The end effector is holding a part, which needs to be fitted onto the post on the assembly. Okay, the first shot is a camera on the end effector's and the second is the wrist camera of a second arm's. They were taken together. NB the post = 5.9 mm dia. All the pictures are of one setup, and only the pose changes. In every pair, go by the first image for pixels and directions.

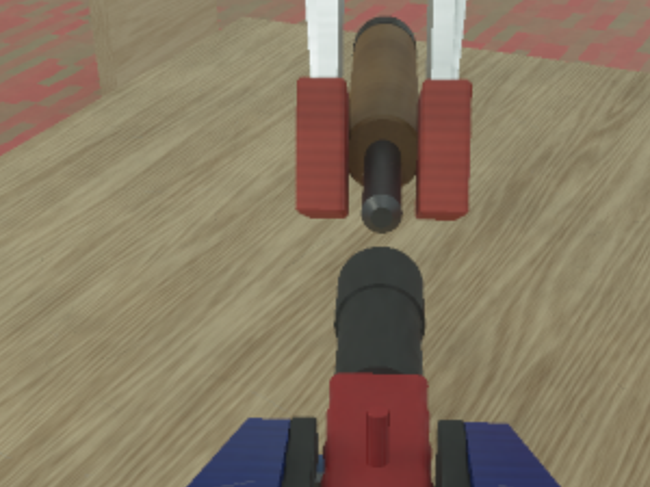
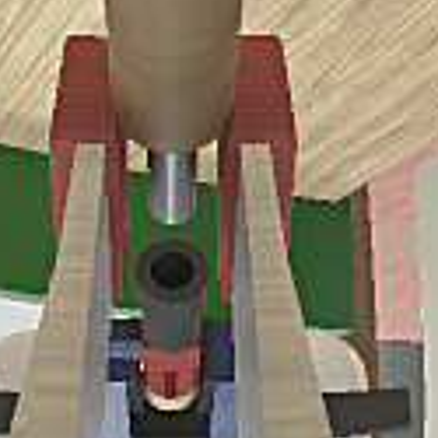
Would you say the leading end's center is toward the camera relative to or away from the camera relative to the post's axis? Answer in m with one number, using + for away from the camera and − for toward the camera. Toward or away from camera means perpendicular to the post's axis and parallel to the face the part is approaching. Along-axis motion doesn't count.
0.0000

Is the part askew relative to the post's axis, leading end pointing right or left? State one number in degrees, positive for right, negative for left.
0

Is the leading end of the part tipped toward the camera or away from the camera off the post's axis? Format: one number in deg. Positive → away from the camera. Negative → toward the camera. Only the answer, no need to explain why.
0

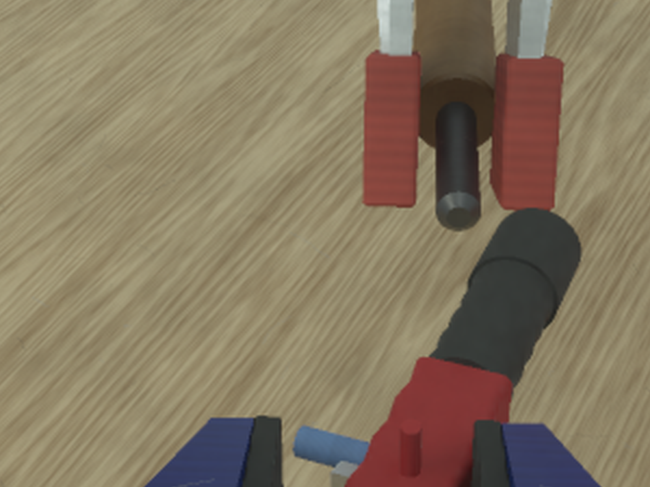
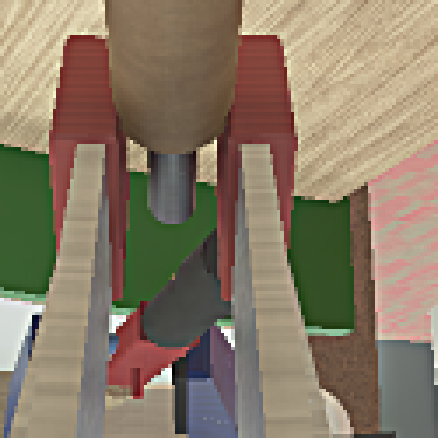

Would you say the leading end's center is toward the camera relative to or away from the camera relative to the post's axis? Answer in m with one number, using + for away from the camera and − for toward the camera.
-0.0017

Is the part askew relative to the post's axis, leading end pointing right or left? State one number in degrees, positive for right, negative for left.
18

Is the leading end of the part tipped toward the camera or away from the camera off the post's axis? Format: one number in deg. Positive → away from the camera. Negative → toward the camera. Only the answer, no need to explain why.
4

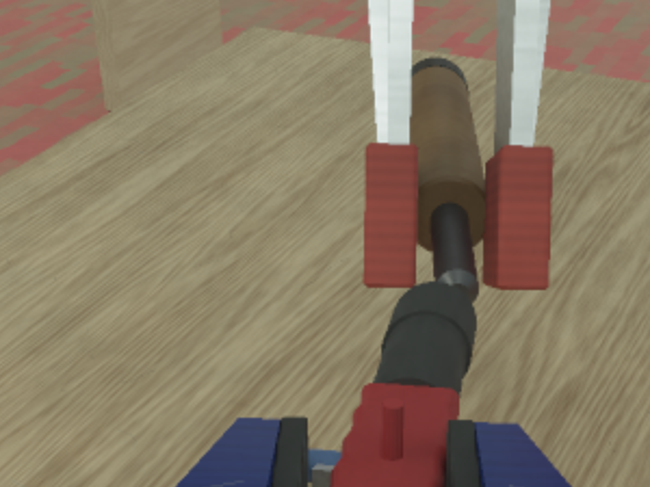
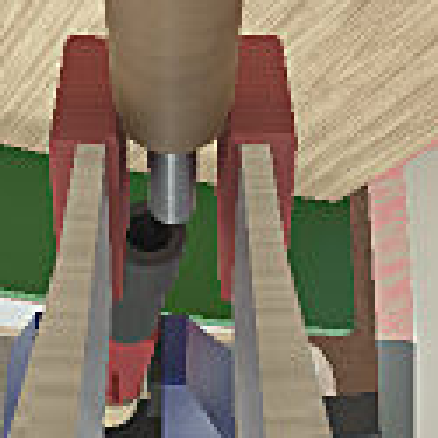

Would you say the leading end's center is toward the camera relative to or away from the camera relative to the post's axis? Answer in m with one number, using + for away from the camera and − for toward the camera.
-0.0004

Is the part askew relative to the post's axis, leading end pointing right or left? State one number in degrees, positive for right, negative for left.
6

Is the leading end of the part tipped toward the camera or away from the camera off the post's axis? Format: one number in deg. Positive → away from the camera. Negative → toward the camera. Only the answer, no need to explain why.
7
